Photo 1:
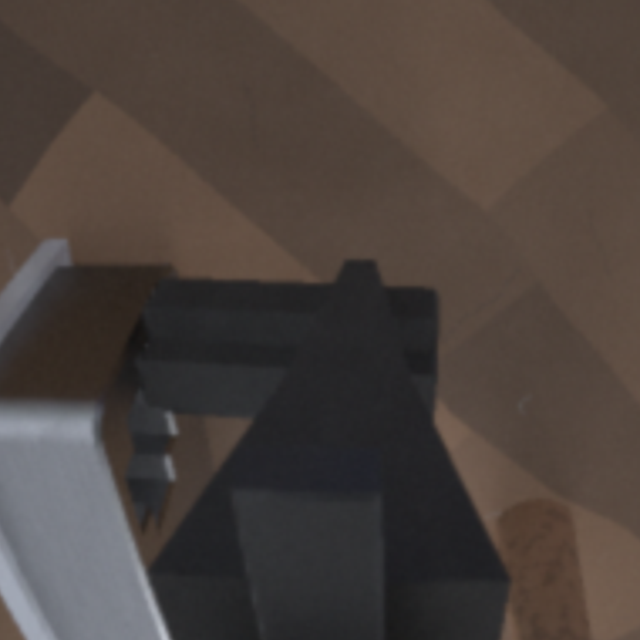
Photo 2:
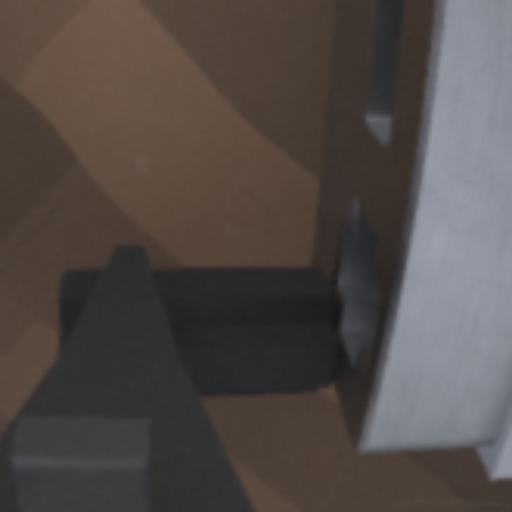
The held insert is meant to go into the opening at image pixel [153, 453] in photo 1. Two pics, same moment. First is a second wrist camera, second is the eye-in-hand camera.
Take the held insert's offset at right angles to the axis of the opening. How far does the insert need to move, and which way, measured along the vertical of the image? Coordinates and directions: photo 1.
23 mm toward the bottom

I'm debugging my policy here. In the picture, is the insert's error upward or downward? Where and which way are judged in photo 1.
Upward

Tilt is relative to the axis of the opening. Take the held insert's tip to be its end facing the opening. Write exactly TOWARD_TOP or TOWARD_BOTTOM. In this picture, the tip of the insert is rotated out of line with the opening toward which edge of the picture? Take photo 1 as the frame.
TOWARD_TOP

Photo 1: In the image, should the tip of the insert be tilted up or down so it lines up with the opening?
down

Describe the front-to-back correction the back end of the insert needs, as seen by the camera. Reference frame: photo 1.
Leaning away from the camera

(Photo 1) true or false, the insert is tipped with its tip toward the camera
false
